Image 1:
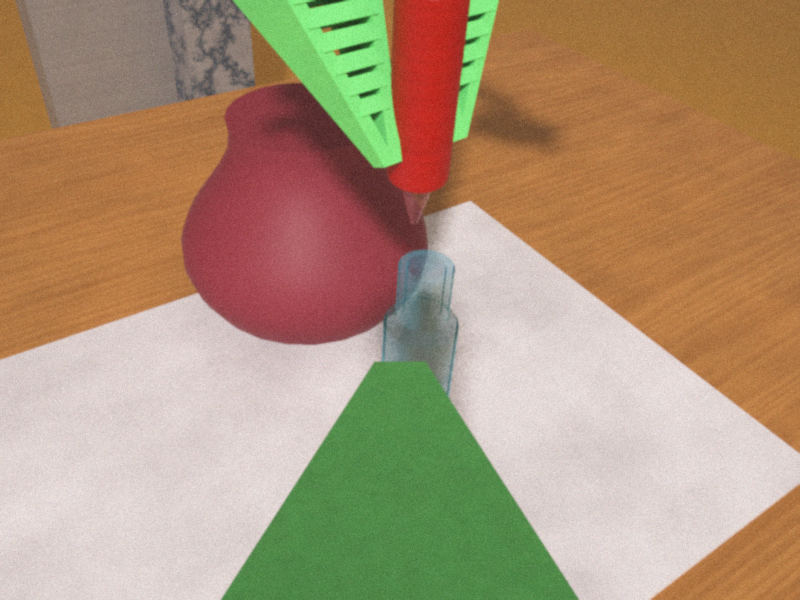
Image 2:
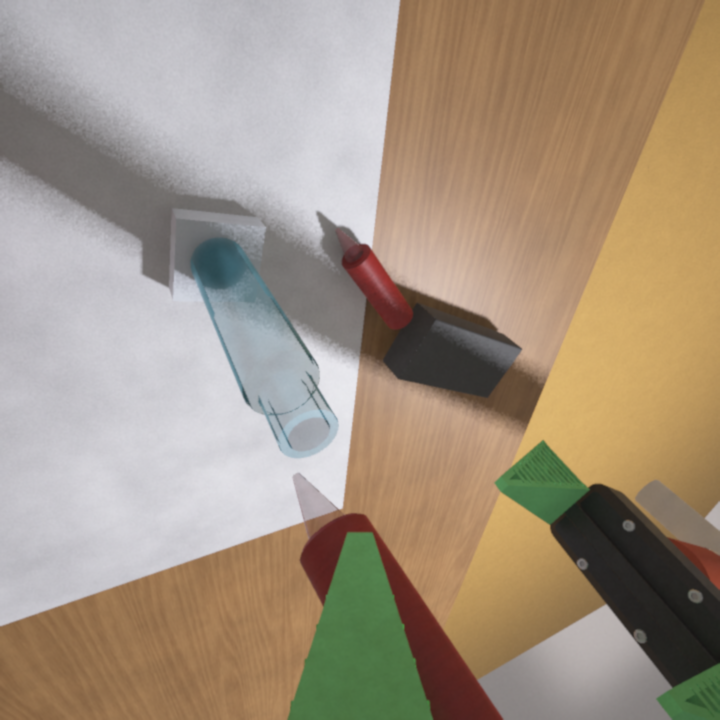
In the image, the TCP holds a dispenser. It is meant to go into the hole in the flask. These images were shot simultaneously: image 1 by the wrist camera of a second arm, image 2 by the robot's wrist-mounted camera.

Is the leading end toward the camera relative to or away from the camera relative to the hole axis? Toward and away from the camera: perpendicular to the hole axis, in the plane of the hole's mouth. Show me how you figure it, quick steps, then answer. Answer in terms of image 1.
Image 1: leading end at (413, 222), hole at (426, 266)
Image 2: leading end at (296, 475), hole at (309, 434)
Let g be the gap along the axis, d the offset away from image 1's camera, and s the offset to the right in image 1
s ≈ -4.4 mm
In image 1 it looks 11.2 mm out along the axis: 0.79 g + 0.61 d + 0.01 s = 11.2
In image 2 it looks 6.3 mm out along the axis: 0.76 g - 0.56 d - 0.34 s = 6.3
Solving: g = 10.2 mm, d = 5.2 mm
Answer: Away
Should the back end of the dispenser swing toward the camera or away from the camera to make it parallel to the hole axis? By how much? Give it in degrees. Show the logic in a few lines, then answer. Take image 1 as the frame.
Leading end at (413, 222)
50 mm back along its center line: (428, 46)
If it were straight, that would be at (429, 29)
The difference has a component of 14.0 px toward the camera
At about 1.73 px/mm, that's 14.0 / 1.73 = 8.1 mm
Its back end leans asin(8.1 / 50) = 9° that way, so its leading end points away from the camera
Answer: Away, 9°
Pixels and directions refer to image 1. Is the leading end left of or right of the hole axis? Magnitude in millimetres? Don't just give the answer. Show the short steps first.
Leading end at (413, 222), hole at (426, 266)
Gap along the axis ≈ 10.2 mm
Pushed straight in, it lands at (411, 253)
Its miss has a component of 16.4 px left
Scale that way ≈ 3.74 px/mm
Offset = 16.4 / 3.74 = 4.4 mm
Answer: Left, 4.4 mm
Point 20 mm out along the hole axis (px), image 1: (433, 202)
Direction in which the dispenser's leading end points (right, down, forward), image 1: [-0.04, 0.65, 0.76]
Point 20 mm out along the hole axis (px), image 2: (344, 500)
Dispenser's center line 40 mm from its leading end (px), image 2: (408, 662)
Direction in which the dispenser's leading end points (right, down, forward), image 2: [-0.53, -0.60, 0.59]
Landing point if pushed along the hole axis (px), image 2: (281, 442)
